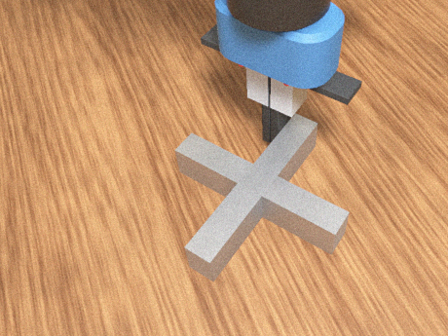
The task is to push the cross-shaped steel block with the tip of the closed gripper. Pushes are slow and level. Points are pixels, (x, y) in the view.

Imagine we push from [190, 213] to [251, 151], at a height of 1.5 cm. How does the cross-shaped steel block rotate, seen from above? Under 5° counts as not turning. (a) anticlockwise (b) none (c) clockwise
c
